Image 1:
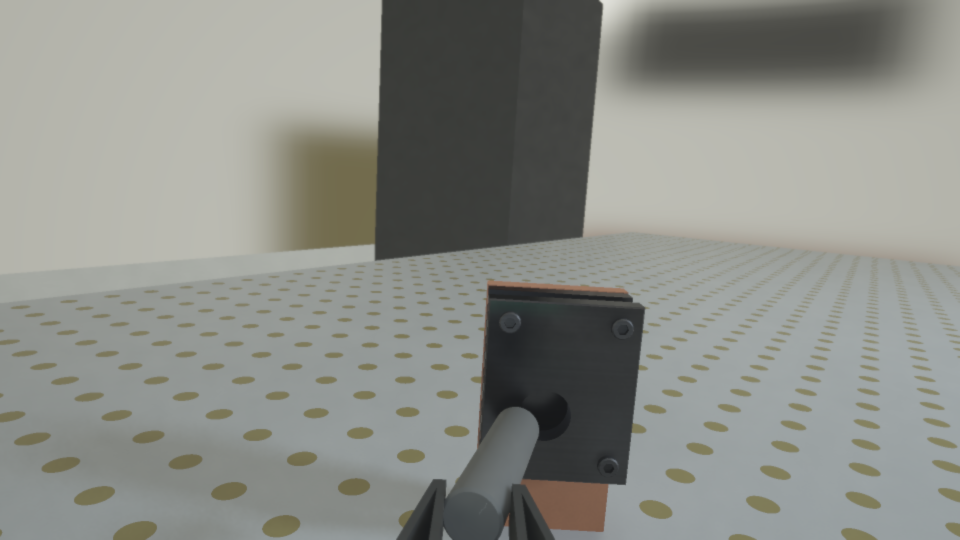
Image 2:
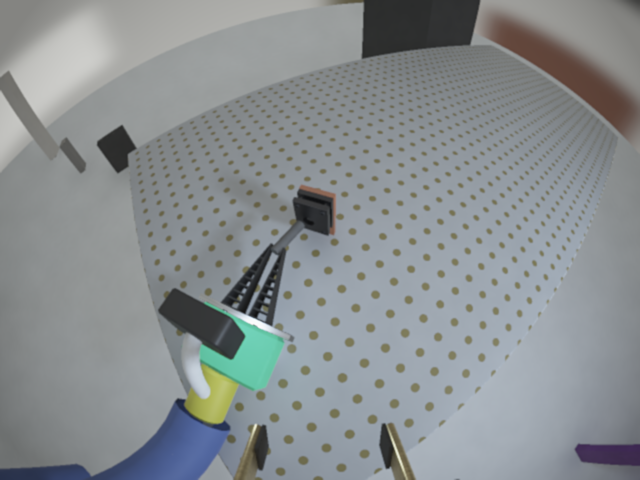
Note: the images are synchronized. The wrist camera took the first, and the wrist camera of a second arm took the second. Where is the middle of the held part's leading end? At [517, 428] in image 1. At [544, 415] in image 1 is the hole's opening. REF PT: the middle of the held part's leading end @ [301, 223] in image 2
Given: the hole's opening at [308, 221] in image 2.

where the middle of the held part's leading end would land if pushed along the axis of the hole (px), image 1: [516, 419]
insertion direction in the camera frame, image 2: [0.37, -0.81, 0.46]
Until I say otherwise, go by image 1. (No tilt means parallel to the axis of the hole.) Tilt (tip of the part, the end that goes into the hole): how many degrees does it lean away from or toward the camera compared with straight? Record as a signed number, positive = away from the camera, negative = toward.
8°
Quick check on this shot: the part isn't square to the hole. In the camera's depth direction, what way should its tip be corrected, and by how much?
Toward the camera, 8°
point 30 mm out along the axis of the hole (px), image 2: [297, 243]
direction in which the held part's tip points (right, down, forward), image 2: [0.58, -0.68, 0.45]
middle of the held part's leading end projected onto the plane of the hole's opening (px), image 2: [302, 220]
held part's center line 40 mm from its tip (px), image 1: [477, 507]
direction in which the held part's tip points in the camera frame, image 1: [0.24, -0.07, 0.97]
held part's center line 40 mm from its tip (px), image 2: [277, 248]
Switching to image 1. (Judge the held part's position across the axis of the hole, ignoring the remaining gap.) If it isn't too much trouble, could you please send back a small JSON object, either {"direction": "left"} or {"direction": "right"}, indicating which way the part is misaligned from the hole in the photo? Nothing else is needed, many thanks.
{"direction": "left"}
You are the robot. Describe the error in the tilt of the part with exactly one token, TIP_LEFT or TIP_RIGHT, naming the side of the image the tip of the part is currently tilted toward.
TIP_RIGHT
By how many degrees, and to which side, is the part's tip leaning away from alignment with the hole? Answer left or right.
12 degrees, right
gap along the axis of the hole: 5 mm
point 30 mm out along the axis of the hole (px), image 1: [560, 478]
